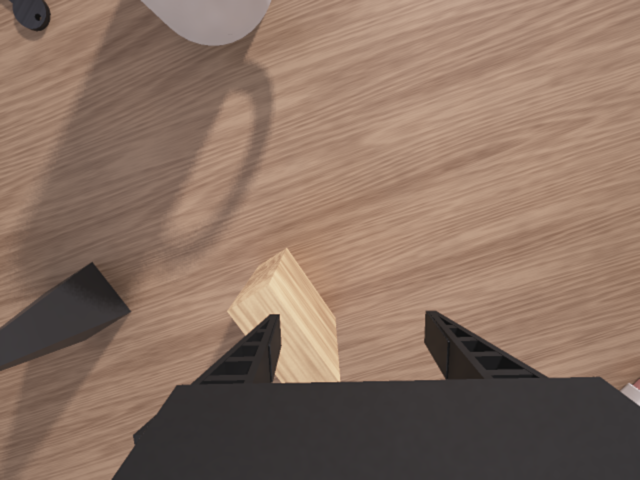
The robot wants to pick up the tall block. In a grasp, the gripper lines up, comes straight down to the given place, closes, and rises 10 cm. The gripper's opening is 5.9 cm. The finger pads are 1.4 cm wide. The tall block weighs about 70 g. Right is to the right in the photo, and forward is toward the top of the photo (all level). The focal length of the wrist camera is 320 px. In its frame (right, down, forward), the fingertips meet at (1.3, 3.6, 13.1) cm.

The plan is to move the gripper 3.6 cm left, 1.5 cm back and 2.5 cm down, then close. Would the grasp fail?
No.

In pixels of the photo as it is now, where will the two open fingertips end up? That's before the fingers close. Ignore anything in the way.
(217, 334) and (335, 331)

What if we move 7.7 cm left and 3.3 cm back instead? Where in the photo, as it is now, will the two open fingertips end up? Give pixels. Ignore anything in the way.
(106, 398) and (241, 395)

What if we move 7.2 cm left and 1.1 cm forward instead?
(103, 304) and (246, 300)

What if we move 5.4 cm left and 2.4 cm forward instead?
(144, 273) and (291, 269)

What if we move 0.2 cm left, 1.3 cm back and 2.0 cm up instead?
(268, 390) and (433, 386)

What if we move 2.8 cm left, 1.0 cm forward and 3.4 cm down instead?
(235, 278) and (350, 275)

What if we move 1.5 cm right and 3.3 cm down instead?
(318, 299) and (434, 296)

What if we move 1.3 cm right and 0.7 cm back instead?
(312, 346) and (455, 343)

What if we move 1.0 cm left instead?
(257, 329) and (400, 326)
